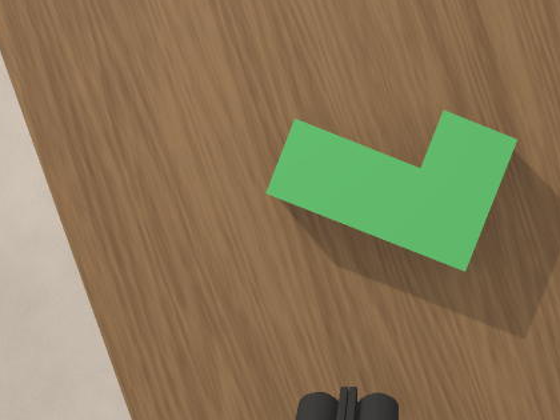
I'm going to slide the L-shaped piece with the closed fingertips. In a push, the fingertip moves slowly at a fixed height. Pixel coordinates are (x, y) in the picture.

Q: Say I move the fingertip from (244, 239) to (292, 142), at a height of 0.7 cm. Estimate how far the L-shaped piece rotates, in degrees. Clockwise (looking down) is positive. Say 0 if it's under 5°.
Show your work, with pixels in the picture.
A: In the picture, it goes mostly up.
The center of mass is at (400, 187).
The push's line passes left of the center of mass.
Pushing up, left of the center of mass, turns it clockwise.
Answer: 27
